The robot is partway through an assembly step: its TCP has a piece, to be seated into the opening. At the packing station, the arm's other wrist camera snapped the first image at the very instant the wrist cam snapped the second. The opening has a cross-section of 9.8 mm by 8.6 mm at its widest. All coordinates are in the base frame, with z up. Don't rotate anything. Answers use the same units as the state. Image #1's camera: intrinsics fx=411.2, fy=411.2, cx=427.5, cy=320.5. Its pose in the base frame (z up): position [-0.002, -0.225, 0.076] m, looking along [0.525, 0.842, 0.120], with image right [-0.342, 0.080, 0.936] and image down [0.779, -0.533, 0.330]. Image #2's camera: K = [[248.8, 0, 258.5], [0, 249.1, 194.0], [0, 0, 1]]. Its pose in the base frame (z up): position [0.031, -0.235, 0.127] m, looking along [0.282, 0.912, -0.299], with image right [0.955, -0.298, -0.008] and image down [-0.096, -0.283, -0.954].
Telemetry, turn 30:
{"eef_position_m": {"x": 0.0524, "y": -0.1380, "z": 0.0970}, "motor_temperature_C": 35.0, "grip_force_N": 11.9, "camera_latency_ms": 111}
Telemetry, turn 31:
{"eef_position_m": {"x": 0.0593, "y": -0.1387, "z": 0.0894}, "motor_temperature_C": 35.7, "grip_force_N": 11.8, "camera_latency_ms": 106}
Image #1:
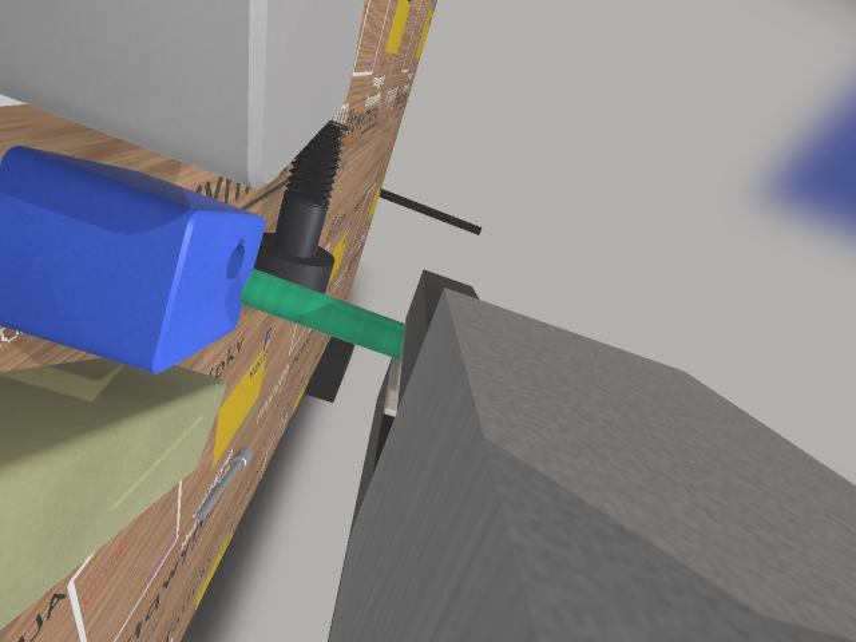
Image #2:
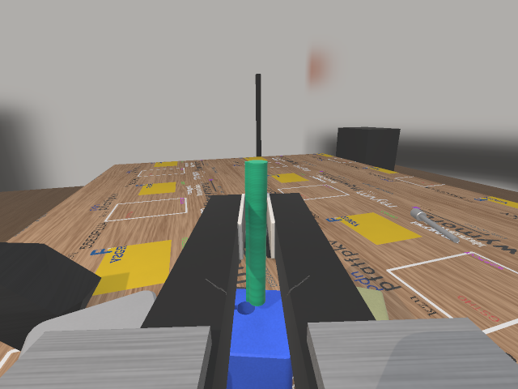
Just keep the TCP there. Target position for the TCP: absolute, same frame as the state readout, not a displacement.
{"x": 0.0593, "y": -0.1387, "z": 0.0894}
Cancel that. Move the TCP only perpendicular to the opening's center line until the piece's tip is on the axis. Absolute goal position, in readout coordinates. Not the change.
{"x": 0.0543, "y": -0.1371, "z": 0.0894}
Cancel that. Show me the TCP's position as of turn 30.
{"x": 0.0524, "y": -0.1380, "z": 0.0970}
